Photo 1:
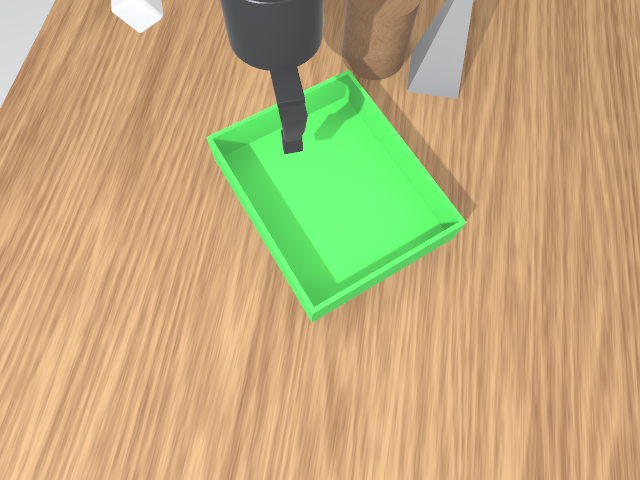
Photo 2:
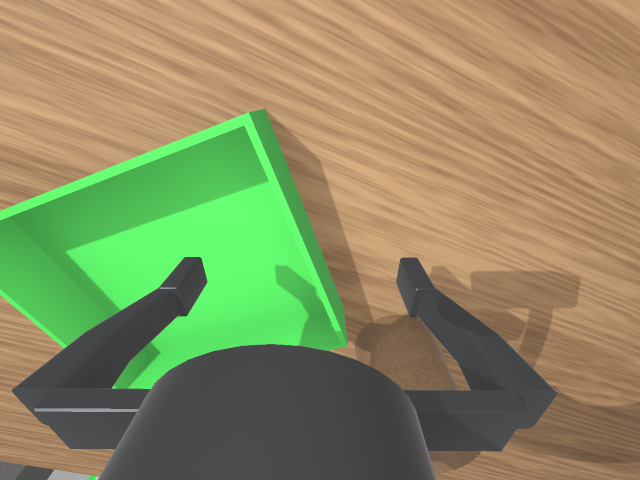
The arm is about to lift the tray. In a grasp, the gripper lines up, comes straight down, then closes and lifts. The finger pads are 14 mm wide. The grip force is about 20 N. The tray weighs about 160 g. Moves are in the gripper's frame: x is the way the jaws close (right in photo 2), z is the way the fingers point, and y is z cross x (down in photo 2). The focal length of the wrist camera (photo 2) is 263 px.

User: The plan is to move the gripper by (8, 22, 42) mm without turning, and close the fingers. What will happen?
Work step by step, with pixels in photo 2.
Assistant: Open fingertips: (245, 260) and (388, 261)
Their height above the table: 6 mm
Way in: clear.
The fingers overlap it by 31 mm from their tips.
Width at the pads: 8 mm
Once gripped, the pads press on it head-on.
Weight: about 160 g
Center of mass: (185, 273), 95 mm horizontally from the middle of where it's gripped
The pads can hold that.
Answer: It's held firmly, and lifts cleanly.

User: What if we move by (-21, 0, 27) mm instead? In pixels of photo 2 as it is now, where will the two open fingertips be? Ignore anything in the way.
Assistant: (187, 244) and (351, 245)

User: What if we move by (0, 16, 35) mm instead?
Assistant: (230, 259) and (380, 259)
